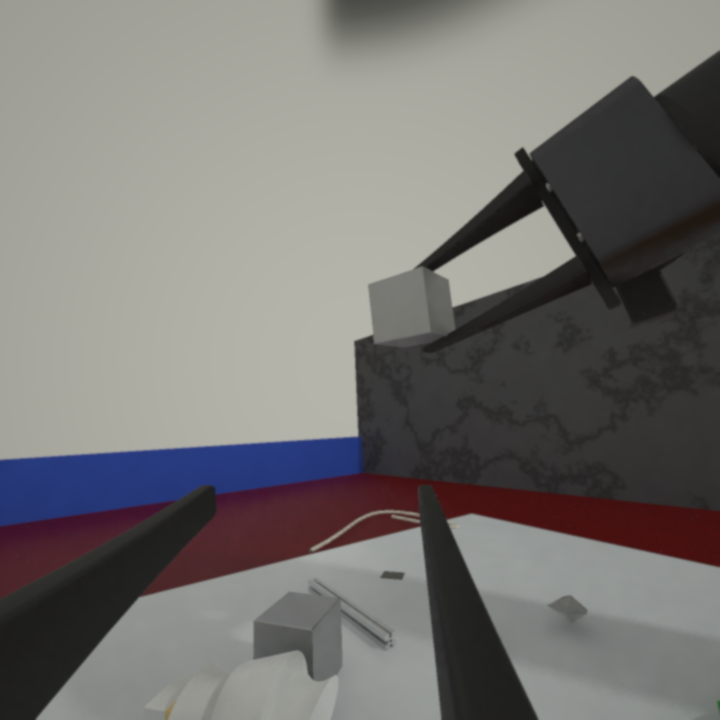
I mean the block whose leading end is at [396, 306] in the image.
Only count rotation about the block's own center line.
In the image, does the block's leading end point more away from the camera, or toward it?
Toward
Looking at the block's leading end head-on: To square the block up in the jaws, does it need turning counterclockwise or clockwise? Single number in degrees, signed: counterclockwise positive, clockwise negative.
18
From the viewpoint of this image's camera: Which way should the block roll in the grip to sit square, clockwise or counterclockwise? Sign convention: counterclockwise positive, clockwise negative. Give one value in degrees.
18
